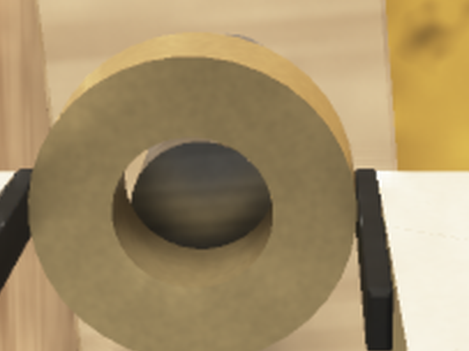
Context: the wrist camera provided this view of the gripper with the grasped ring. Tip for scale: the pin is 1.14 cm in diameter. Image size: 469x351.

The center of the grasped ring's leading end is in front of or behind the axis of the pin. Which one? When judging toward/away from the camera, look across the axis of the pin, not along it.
In front

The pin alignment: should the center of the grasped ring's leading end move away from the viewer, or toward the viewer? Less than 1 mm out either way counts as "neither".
Away

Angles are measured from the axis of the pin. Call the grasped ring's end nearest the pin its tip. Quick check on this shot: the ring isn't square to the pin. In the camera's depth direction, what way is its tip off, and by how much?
Toward the camera, 2°

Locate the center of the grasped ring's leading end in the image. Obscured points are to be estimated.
[200, 179]

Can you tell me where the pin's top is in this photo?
[201, 209]

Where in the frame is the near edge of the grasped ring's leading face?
[234, 35]

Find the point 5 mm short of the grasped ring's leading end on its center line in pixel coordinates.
[194, 205]

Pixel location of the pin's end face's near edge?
[216, 143]

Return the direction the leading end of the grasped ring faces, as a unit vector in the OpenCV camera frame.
[0.00, -0.22, 0.98]

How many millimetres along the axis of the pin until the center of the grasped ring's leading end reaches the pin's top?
1.5 mm

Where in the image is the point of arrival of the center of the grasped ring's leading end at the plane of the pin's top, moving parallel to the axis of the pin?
[202, 172]
